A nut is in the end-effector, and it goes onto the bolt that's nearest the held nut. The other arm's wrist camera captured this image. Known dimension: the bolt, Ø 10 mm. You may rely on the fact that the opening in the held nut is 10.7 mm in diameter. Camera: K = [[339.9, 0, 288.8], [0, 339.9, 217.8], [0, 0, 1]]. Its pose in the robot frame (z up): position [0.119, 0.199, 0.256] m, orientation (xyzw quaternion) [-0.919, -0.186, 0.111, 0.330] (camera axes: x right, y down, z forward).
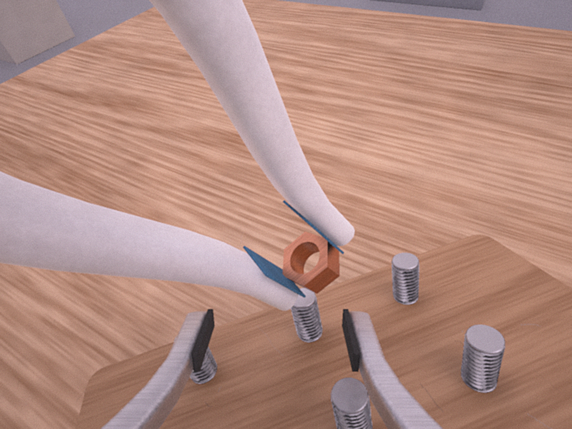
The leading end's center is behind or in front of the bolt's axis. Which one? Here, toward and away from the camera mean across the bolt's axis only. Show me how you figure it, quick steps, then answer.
Leading end at [317, 267], bolt at [302, 297]
Gap along the axis ≈ 13.1 mm
Pushed straight on, it lands at [322, 295]
Its miss has a component of 2.7 px toward the viewer
Scale that way ≈ 2.03 px/mm
Offset = 2.7 / 2.03 = 1.3 mm
So: In front
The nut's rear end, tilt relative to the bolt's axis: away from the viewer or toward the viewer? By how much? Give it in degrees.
Toward, 22°
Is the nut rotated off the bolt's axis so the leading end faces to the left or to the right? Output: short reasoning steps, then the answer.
Leading end at [317, 267]
10 mm back along its center line: [302, 255]
If it were straight, that would be at [313, 242]
The difference has a component of 13.7 px to the left
At about 3.21 px/mm, that's 13.7 / 3.21 = 4.3 mm
Its rear end leans asin(4.3 / 10) = 25° that way, so its leading end points to the right
So: Right
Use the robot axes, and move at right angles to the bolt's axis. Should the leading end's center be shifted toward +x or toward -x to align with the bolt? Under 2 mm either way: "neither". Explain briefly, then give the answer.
Move to the right ≈ -7.2 mm, along [0.84, 0.54, 0.07]
Move away from the viewer ≈ 1.3 mm, along [-0.49, 0.81, -0.32]
x: -7.2 × 0.84 + 1.3 × -0.49 = -6.7 mm
So: -x
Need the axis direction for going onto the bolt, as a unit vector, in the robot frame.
[0.23, -0.24, -0.94]
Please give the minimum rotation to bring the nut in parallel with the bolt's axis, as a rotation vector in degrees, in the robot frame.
[-30, 10, -10]
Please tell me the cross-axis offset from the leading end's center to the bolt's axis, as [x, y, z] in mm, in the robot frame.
[-6.7, -2.8, -0.9]
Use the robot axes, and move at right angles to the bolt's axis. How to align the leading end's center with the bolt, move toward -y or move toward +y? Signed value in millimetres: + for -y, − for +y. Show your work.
Move to the right ≈ -7.2 mm, along [0.84, 0.54, 0.07]
Move away from the viewer ≈ 1.3 mm, along [-0.49, 0.81, -0.32]
y: -7.2 × 0.54 + 1.3 × 0.81 = -2.8 mm
So: 2.8
